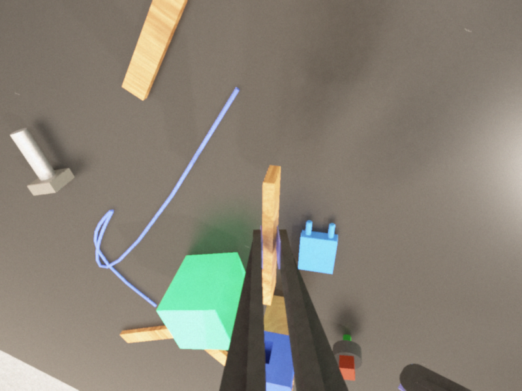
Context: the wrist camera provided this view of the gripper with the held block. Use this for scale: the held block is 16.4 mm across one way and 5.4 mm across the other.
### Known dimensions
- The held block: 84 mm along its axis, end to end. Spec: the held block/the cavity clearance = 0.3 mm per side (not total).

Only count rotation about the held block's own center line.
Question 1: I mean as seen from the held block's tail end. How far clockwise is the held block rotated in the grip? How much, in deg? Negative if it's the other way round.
+13
